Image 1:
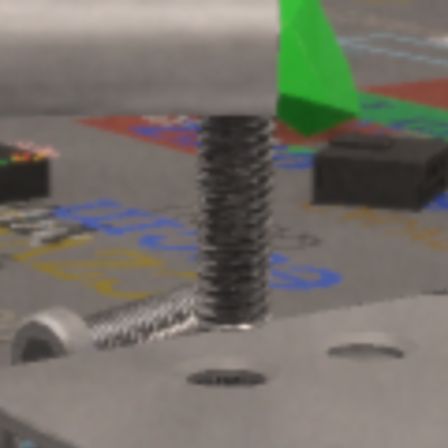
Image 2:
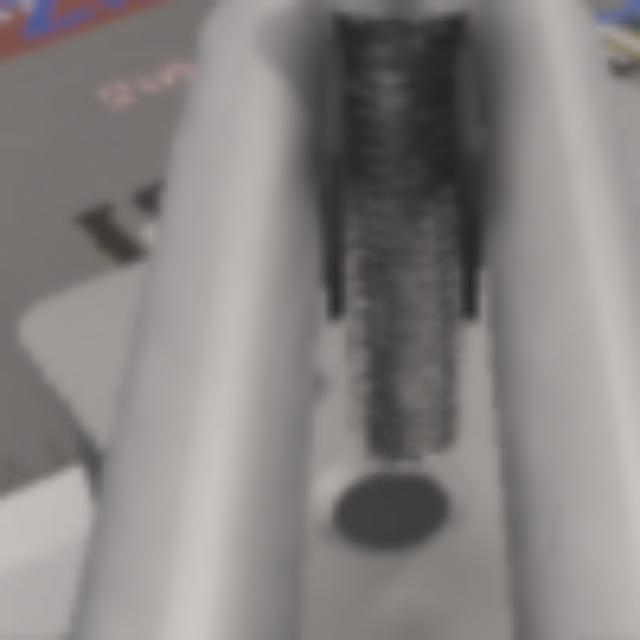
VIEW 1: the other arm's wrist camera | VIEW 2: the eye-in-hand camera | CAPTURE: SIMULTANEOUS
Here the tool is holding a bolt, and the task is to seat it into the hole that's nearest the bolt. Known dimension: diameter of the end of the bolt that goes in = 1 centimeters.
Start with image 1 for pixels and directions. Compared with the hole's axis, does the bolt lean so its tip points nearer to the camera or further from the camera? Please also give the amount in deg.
5.7 degrees further
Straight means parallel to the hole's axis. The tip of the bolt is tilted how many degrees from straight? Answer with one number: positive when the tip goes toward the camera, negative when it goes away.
-5.7°
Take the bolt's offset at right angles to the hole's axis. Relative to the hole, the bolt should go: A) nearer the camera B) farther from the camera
B
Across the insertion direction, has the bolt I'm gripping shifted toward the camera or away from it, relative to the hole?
It has shifted toward the camera.
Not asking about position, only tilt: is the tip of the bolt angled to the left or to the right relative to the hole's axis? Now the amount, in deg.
0.0 degrees
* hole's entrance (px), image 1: (227, 371)
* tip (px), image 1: (232, 319)
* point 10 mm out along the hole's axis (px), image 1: (228, 292)
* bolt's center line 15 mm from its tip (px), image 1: (234, 197)
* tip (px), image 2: (405, 434)
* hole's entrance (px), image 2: (390, 499)
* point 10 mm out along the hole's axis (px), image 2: (376, 413)
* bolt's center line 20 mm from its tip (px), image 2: (403, 242)
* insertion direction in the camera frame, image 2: [0.11, 0.87, 0.49]
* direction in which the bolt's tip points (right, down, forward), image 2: [0.01, 0.87, 0.50]
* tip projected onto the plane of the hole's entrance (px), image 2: (414, 494)
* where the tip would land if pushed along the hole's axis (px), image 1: (231, 375)
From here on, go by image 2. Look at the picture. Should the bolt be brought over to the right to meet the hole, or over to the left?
left
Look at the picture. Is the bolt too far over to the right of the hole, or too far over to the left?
right
